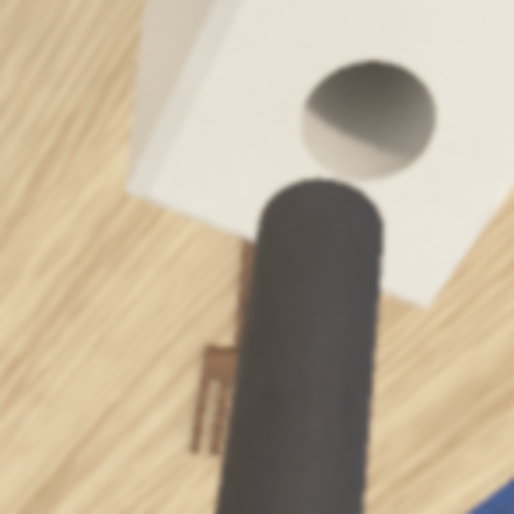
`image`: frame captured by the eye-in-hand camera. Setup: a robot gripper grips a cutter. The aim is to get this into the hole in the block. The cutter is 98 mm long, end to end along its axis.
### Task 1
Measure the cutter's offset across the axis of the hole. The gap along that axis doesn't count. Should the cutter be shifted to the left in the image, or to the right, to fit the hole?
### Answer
It should be shifted to the right.
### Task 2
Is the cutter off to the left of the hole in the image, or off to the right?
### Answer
It's off to the left.
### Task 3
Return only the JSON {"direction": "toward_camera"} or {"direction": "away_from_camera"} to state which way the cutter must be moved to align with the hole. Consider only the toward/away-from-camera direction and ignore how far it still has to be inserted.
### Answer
{"direction": "toward_camera"}
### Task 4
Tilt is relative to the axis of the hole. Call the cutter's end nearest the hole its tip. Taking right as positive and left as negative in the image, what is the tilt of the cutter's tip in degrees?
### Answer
4.5°
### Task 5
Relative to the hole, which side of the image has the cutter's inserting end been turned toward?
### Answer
Right
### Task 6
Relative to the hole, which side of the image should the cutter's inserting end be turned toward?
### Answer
Left
